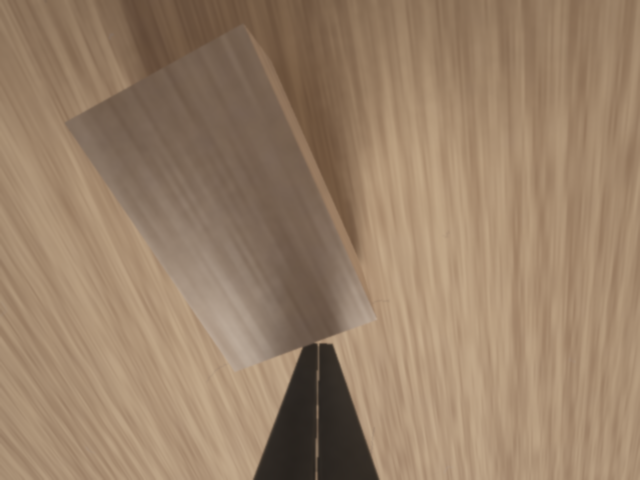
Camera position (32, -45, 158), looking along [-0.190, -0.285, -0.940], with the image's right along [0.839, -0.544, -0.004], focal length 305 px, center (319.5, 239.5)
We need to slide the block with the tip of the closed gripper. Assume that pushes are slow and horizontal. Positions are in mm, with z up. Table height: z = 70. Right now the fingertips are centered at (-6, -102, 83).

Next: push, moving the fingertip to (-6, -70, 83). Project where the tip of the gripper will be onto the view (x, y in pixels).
(254, 288)

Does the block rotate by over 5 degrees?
Yes

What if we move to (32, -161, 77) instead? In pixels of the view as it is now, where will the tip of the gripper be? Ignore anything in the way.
(495, 417)

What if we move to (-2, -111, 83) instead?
(342, 379)

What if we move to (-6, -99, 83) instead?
(311, 357)

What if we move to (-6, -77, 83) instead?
(269, 304)
